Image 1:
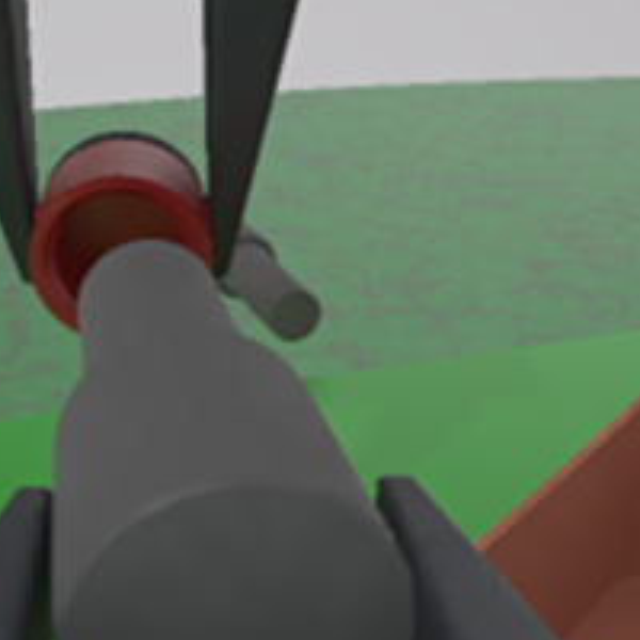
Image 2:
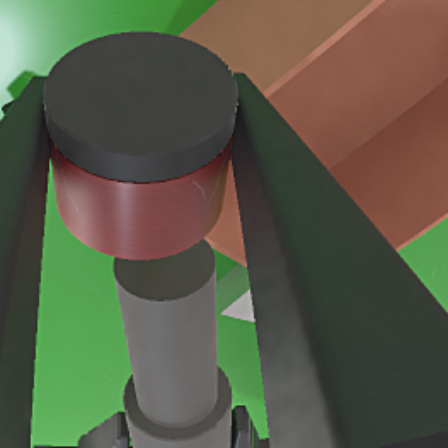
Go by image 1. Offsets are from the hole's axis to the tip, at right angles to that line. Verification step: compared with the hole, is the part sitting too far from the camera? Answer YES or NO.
NO
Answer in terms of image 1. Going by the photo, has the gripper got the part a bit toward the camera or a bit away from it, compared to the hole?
A bit toward the camera, 1.6 mm.
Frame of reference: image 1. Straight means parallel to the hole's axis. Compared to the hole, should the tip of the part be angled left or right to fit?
Right.
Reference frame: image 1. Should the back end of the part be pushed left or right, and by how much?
Left, 5°
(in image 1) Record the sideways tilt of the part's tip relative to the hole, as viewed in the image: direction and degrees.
Left, 5°
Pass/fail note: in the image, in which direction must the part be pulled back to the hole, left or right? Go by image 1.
Left
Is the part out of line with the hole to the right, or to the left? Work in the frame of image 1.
right
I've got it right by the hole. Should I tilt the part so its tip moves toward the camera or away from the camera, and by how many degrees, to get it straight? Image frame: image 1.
Tip toward the camera, 9°
